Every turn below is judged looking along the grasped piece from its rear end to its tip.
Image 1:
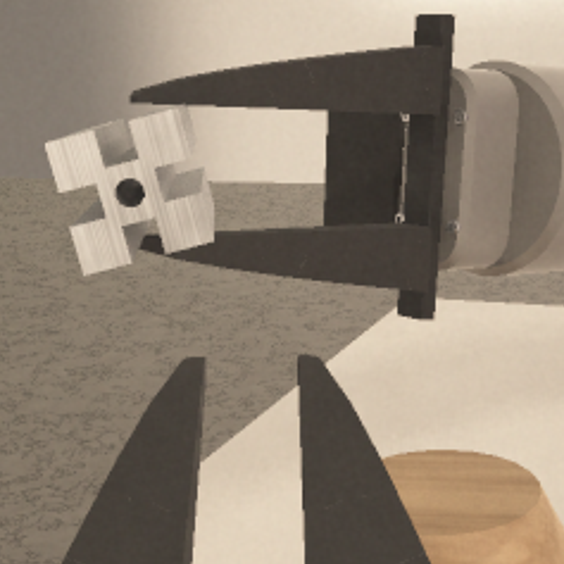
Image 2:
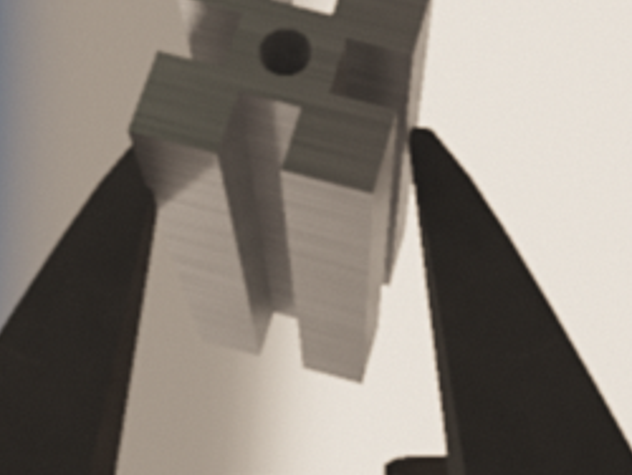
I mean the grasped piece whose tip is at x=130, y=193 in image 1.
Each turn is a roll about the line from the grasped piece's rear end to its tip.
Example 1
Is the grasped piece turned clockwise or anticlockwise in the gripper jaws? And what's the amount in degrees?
clockwise, 17°

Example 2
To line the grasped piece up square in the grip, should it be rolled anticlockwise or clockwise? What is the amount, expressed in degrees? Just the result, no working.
anticlockwise, 17°
